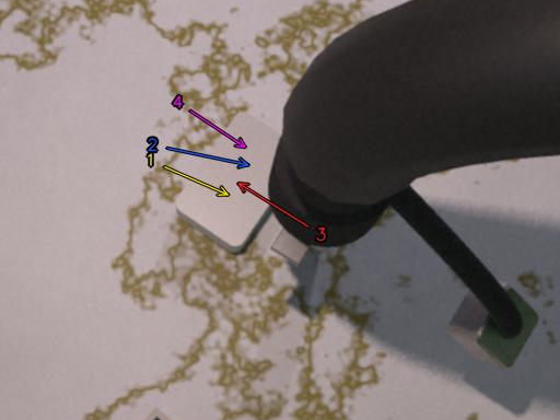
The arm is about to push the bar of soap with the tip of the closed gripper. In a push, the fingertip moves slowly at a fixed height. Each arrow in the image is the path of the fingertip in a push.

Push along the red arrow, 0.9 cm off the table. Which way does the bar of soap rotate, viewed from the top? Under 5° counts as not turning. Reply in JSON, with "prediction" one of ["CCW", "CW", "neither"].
{"prediction": "neither"}

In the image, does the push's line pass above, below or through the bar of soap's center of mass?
Through it

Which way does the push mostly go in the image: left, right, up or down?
left

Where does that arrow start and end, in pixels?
From (308, 226) to (238, 183)
